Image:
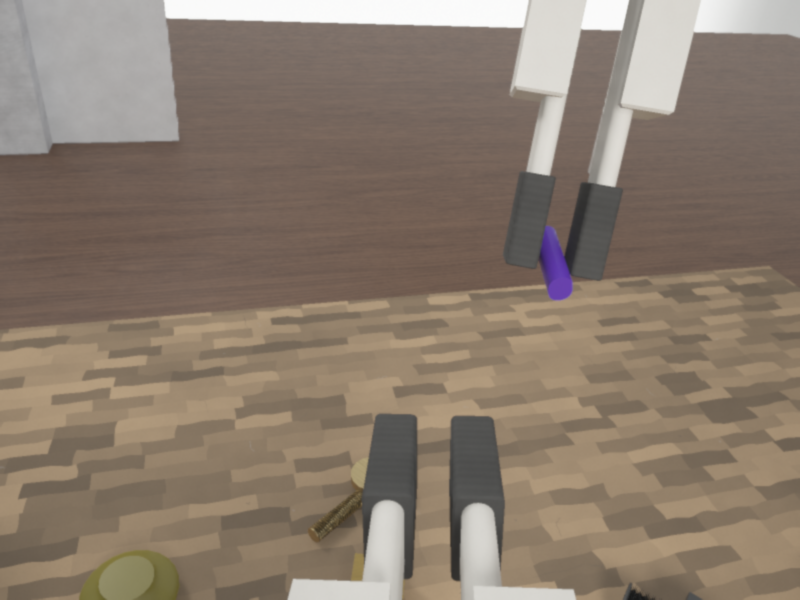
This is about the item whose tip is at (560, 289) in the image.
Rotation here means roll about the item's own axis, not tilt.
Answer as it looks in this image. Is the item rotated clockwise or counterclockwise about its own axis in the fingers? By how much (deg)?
12° counterclockwise

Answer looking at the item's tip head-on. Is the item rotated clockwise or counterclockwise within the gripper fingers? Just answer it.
counterclockwise

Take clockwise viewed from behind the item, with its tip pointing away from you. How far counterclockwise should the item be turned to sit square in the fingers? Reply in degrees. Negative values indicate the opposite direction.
+12

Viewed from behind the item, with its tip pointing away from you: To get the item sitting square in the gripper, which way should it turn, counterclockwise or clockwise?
counterclockwise
